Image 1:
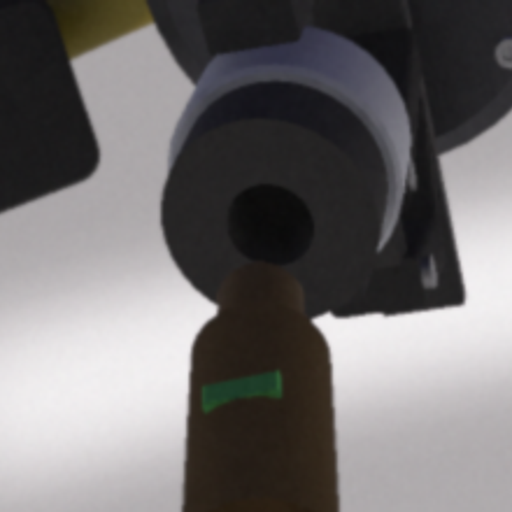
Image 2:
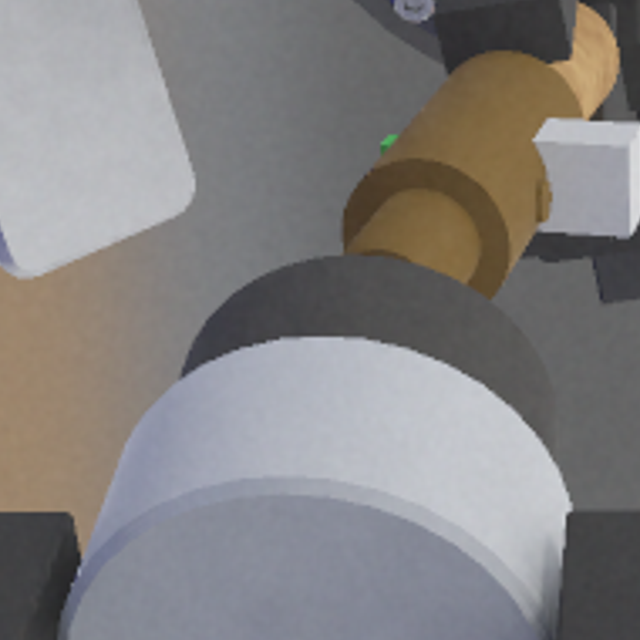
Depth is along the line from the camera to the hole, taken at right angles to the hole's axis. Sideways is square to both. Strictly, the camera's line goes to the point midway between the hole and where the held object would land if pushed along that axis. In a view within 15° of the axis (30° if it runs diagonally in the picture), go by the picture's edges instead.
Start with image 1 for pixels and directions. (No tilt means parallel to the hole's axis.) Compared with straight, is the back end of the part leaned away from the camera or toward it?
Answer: Away from the camera
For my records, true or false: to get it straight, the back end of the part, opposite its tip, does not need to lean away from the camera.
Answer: True
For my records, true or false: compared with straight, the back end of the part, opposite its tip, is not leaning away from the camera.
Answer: False
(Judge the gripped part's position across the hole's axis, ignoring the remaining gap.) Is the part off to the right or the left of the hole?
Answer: It's off to the right.
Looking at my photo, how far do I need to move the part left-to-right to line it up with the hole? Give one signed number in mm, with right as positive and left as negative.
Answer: -1.2 mm
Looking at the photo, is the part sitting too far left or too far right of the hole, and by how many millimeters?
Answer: Too far right, 1.2 mm
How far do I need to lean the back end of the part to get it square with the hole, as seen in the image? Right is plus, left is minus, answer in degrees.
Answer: -10°
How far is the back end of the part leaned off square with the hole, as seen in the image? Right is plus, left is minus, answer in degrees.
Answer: 10°
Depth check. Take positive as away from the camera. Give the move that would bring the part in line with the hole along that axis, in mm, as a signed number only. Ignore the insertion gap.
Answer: +2.5
